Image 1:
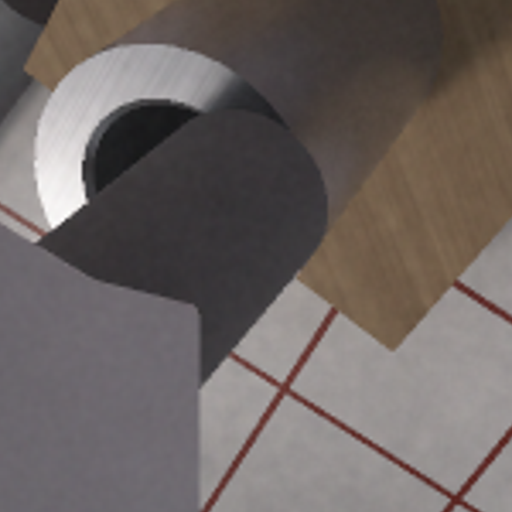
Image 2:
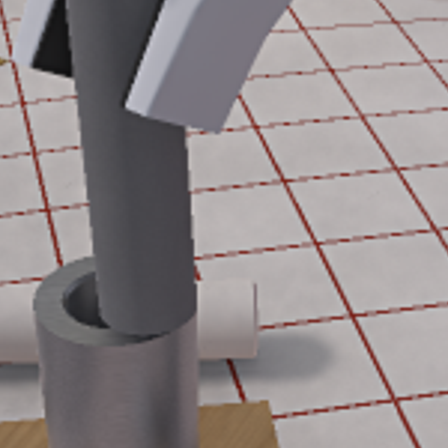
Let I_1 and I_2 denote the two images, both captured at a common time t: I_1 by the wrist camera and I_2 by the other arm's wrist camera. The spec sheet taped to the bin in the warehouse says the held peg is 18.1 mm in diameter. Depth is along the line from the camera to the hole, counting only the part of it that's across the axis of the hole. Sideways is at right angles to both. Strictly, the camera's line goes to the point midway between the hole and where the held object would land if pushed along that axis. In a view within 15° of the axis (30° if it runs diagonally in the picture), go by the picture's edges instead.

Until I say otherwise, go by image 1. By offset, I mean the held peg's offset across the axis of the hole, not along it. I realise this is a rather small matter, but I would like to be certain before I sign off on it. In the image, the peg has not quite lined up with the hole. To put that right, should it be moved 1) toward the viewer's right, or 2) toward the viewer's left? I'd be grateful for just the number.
2
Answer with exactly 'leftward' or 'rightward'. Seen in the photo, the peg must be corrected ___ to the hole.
leftward
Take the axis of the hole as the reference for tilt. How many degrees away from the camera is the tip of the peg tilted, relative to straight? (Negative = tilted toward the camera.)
-2°
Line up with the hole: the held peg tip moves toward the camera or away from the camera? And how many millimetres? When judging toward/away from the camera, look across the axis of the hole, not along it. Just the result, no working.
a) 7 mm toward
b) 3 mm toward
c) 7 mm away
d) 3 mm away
c
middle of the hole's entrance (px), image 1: (171, 193)
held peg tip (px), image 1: (243, 196)
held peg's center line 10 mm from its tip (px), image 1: (201, 237)
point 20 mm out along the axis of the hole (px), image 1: (84, 278)
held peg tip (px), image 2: (148, 307)
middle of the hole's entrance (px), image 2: (114, 297)
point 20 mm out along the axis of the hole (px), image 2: (109, 206)
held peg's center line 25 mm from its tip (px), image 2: (138, 188)
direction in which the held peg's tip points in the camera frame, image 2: [0.07, 0.78, 0.62]
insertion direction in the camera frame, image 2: [0.03, 0.76, 0.65]
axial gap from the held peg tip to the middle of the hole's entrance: 2 mm
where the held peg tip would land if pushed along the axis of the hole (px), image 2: (149, 314)
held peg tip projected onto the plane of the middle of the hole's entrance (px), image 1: (248, 190)
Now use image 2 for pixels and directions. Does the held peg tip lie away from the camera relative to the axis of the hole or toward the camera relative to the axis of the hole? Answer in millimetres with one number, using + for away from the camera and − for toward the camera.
-6
